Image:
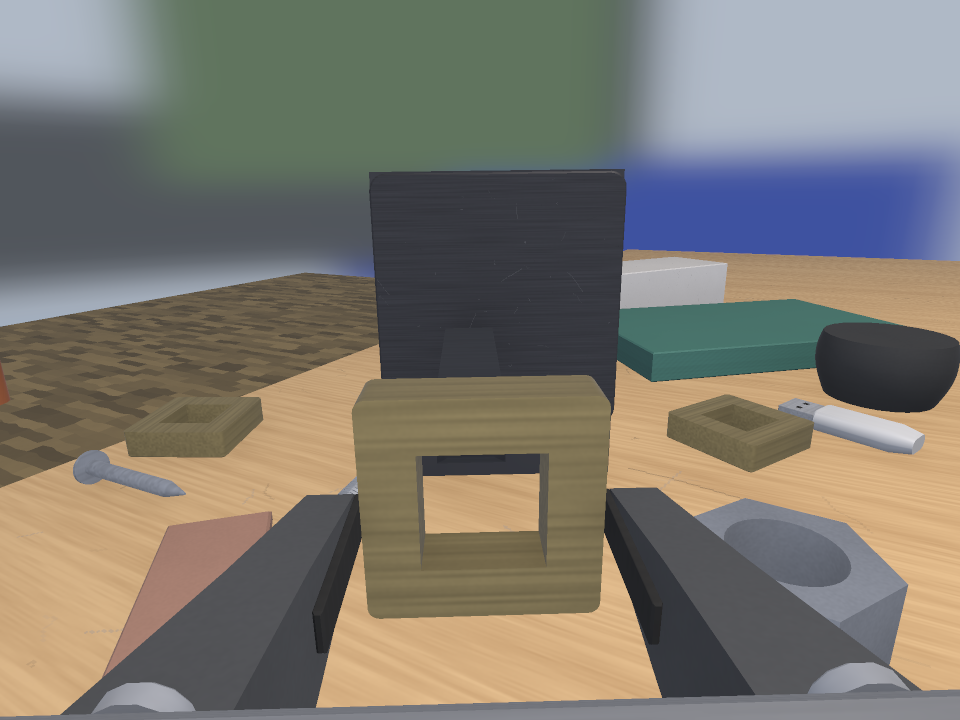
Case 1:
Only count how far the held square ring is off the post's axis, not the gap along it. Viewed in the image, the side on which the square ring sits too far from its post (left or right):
Right
